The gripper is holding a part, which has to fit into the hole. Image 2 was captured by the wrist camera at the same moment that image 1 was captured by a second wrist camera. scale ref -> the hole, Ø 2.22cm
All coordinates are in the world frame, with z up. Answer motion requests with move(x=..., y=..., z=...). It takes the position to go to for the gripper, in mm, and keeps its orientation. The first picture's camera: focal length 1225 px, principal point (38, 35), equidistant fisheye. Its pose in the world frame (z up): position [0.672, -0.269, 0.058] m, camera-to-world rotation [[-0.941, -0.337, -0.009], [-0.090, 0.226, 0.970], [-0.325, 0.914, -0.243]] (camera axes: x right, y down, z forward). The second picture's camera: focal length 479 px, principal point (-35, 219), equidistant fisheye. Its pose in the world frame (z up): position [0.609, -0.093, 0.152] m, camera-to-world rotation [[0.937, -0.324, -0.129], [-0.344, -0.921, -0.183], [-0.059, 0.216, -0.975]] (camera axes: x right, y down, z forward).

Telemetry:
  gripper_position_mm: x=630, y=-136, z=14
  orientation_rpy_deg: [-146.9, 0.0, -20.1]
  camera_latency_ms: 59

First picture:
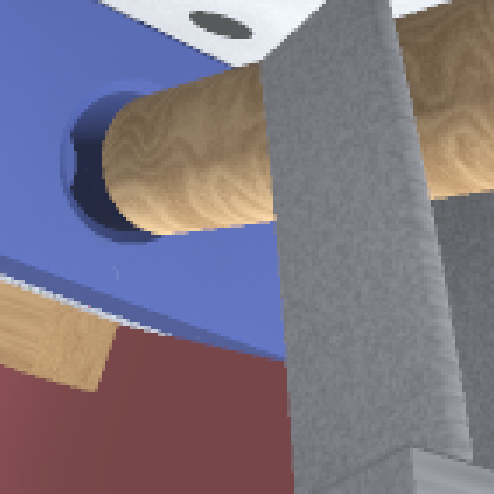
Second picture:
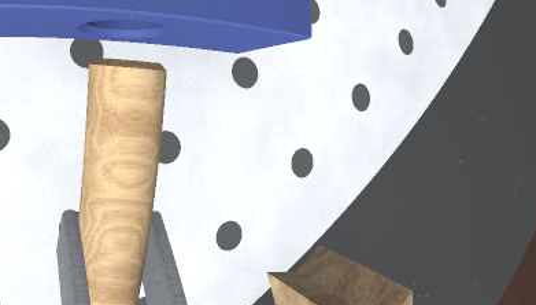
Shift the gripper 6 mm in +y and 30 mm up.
move(x=630, y=-130, z=44)
